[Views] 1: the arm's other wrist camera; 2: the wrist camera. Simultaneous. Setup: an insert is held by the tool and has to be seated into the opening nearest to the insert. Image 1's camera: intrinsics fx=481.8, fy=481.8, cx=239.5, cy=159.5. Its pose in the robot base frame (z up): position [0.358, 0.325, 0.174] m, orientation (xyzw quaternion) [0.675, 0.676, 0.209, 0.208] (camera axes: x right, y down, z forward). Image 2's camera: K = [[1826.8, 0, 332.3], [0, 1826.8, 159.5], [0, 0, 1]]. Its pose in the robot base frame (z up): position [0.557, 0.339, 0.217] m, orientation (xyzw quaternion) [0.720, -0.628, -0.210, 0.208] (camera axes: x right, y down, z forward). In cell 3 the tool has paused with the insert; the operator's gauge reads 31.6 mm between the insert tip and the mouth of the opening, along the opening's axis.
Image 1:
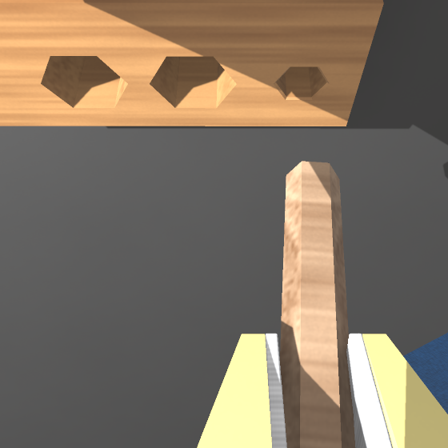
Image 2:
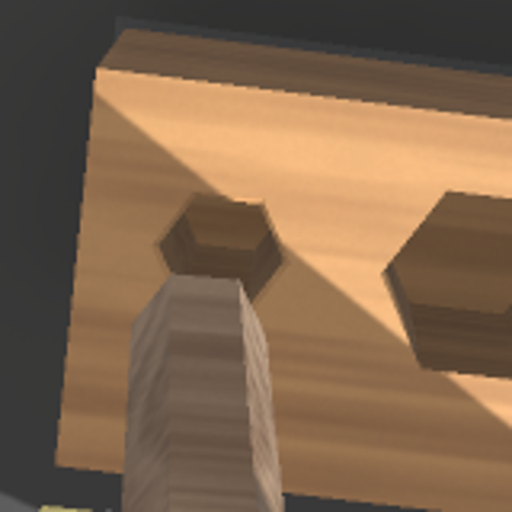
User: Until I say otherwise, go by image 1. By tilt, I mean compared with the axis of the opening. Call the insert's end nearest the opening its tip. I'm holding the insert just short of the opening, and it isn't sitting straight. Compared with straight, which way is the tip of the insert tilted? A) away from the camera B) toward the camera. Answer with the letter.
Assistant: A

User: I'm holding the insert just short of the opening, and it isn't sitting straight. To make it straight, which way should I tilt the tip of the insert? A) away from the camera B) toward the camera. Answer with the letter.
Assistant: B

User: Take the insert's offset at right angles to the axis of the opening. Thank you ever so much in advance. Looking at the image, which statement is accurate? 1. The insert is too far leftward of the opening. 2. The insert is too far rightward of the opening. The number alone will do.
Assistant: 2

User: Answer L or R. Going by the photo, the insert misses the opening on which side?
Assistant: R

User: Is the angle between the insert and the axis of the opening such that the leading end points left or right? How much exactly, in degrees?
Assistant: right, 4°

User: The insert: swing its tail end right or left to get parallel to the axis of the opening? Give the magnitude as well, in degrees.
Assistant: right, 4°
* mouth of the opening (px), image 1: (301, 84)
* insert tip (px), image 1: (312, 174)
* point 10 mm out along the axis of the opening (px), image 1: (304, 109)
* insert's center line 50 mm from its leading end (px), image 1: (315, 367)
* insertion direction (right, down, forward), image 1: [0.00, -0.83, 0.55]
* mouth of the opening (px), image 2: (220, 254)
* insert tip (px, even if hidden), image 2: (198, 326)
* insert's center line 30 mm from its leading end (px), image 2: (202, 472)
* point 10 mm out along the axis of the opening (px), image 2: (216, 277)
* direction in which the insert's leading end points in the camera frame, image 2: [-0.08, -0.35, 0.93]
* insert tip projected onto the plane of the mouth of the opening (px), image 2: (214, 248)
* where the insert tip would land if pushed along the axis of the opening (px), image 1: (304, 85)
